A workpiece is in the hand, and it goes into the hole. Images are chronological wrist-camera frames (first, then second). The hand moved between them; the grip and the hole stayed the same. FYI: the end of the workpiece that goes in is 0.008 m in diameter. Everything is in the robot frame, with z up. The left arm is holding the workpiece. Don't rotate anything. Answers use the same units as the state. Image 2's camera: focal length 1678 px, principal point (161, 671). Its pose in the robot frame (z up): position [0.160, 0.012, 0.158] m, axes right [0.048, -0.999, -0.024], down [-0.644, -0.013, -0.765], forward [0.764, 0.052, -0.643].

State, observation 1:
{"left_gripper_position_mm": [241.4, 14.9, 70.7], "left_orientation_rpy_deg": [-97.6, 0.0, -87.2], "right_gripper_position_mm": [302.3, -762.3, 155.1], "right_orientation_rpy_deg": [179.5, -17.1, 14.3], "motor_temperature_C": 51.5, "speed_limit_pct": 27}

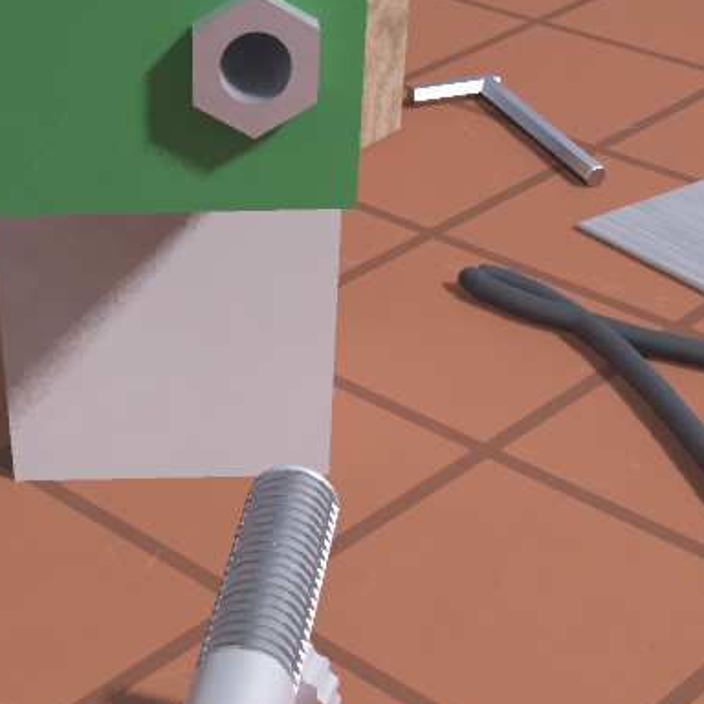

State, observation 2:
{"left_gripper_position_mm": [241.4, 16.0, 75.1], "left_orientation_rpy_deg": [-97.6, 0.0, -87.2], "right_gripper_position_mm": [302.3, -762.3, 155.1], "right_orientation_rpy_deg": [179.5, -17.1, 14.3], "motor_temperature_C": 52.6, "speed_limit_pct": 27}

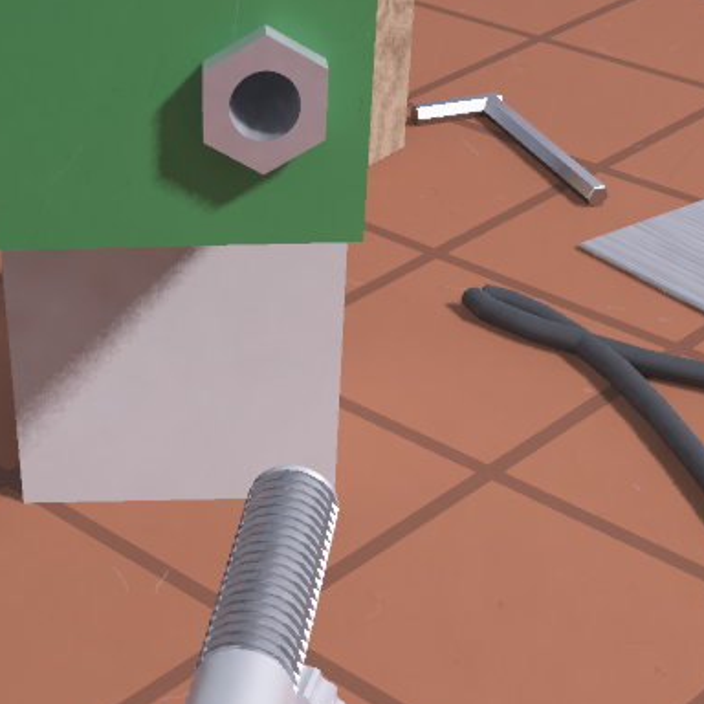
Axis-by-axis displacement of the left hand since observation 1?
[0.0, 1.1, 4.4]
